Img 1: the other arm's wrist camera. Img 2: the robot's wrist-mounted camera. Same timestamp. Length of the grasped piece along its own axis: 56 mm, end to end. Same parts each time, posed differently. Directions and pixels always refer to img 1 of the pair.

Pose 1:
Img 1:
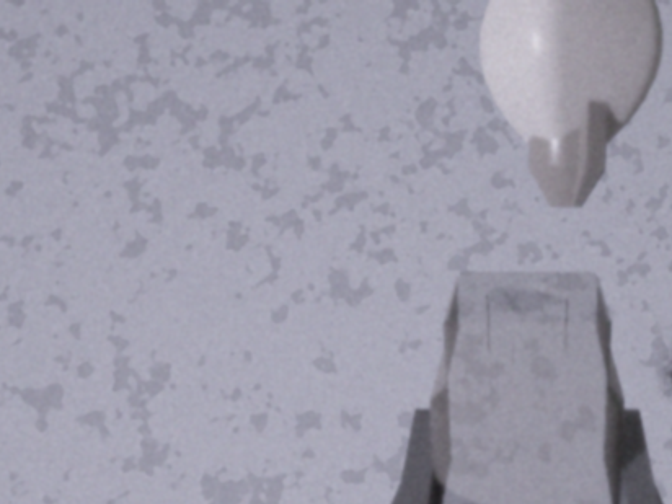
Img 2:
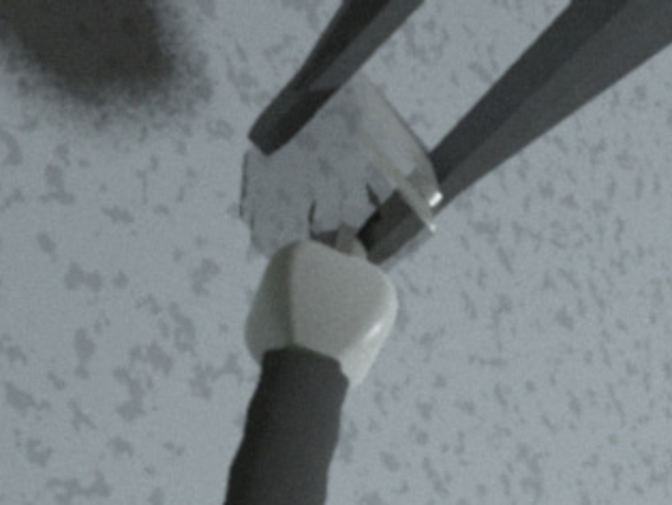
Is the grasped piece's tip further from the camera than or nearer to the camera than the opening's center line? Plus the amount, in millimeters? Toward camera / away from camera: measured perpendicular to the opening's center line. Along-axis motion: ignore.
nearer, 1.7 mm
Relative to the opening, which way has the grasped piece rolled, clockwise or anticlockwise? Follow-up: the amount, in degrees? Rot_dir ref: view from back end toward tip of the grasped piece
anticlockwise, 29 degrees
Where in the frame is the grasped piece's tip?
(565, 207)

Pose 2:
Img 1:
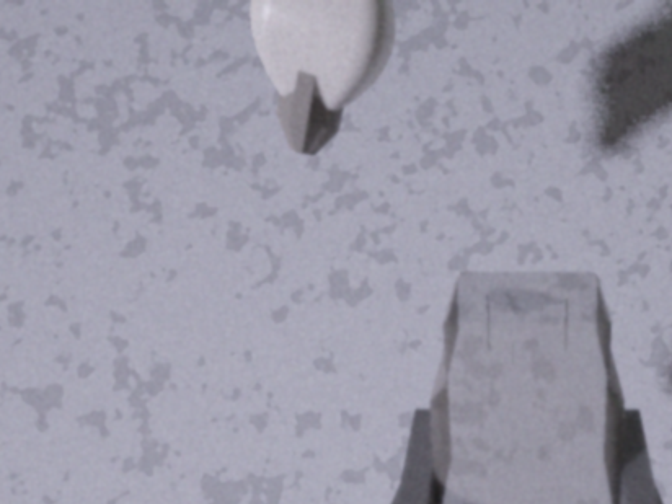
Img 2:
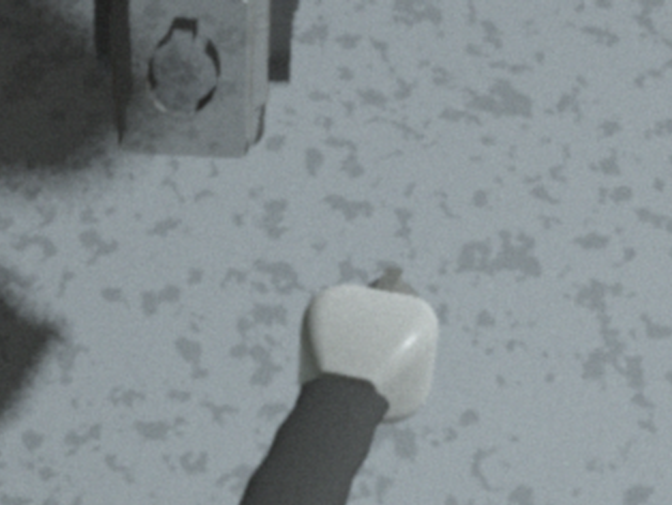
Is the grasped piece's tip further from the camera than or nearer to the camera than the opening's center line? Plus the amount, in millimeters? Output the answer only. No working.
further, 22.1 mm
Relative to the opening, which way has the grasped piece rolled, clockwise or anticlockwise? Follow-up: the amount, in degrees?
0 degrees
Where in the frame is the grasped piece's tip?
(302, 151)

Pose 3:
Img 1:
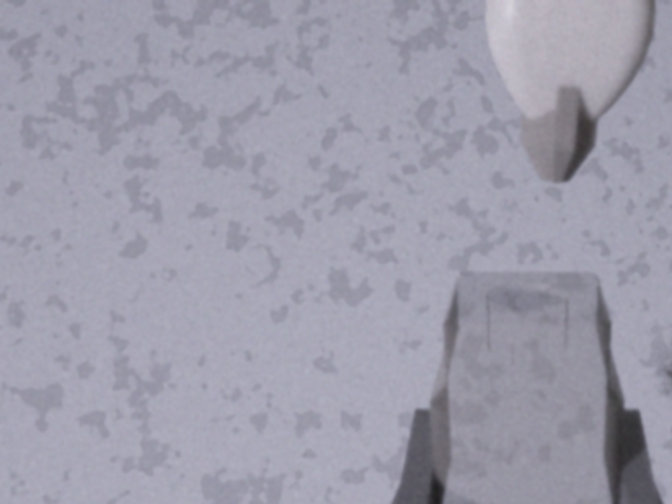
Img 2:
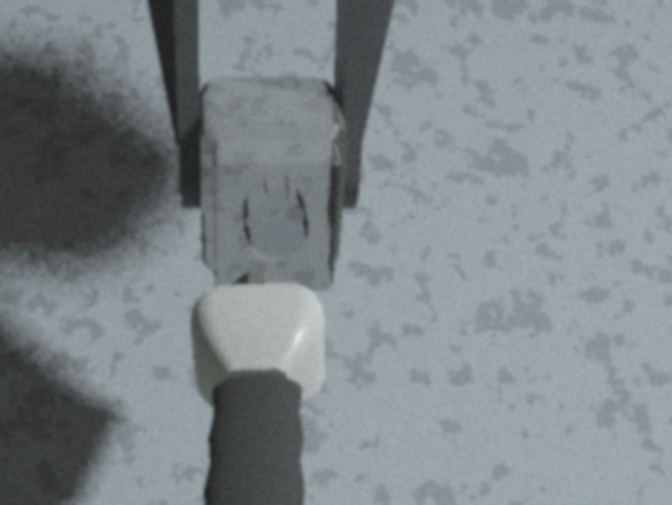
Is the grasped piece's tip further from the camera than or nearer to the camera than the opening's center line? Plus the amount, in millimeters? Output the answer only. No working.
further, 1.3 mm
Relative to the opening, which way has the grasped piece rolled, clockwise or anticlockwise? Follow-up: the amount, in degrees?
anticlockwise, 4 degrees
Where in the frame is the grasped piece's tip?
(554, 179)

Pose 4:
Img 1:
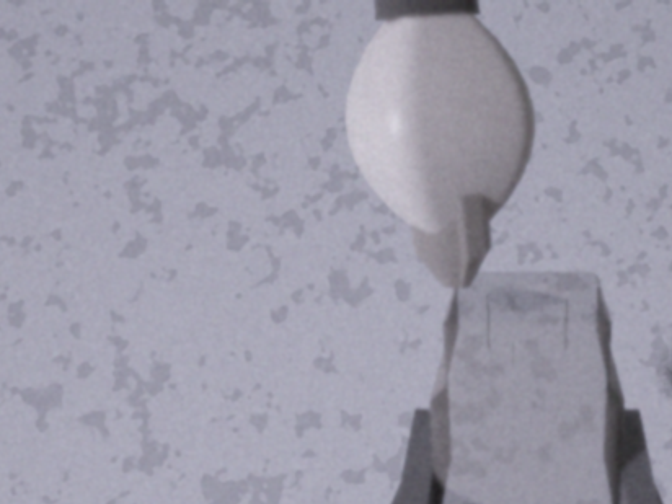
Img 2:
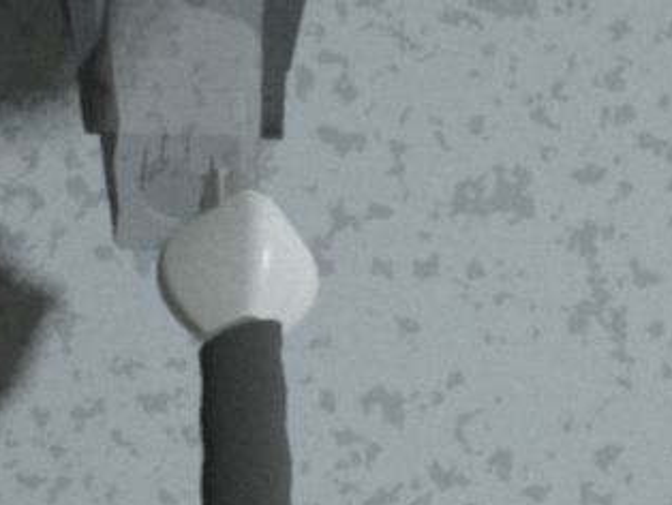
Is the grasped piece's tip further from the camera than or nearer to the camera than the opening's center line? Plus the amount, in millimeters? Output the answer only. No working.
nearer, 4.1 mm
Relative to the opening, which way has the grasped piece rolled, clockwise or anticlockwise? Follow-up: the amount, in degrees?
anticlockwise, 31 degrees
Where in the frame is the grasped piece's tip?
(456, 283)

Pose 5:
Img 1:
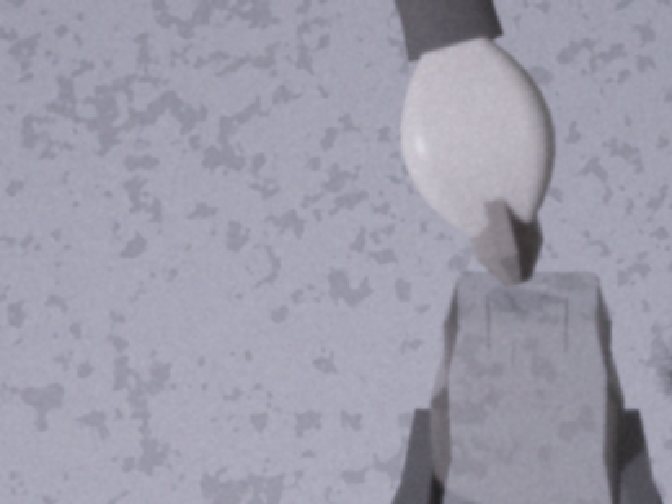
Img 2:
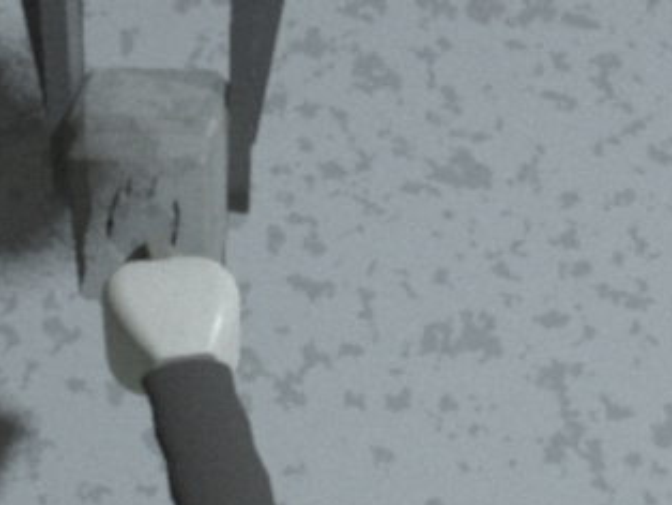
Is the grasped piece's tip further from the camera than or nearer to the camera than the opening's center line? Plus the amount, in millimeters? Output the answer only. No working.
further, 2.0 mm
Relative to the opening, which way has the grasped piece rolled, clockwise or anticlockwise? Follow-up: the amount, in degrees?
0 degrees
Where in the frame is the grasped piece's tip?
(518, 281)

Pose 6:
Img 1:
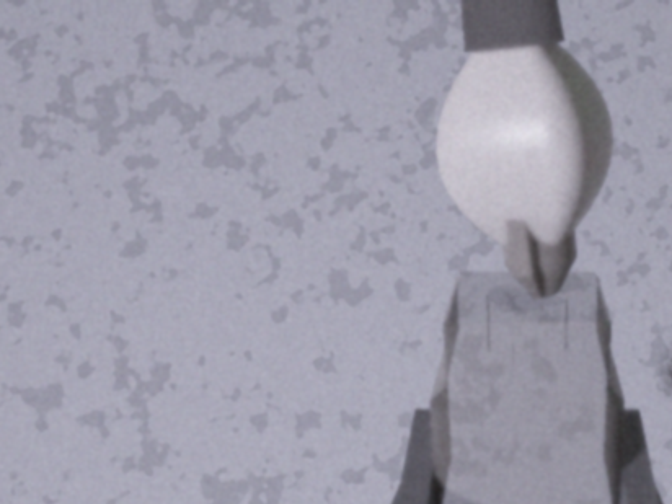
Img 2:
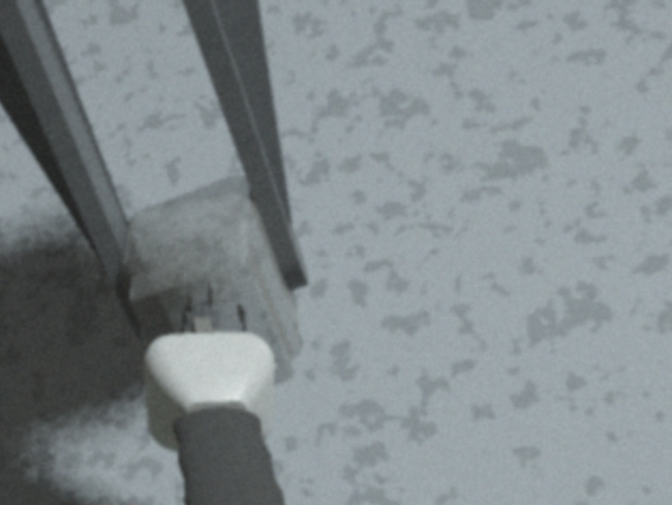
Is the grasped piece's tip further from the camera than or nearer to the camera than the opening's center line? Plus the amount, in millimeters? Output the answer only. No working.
nearer, 0.4 mm
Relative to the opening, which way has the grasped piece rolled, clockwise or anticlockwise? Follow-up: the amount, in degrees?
clockwise, 22 degrees
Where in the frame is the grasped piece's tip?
(545, 291)
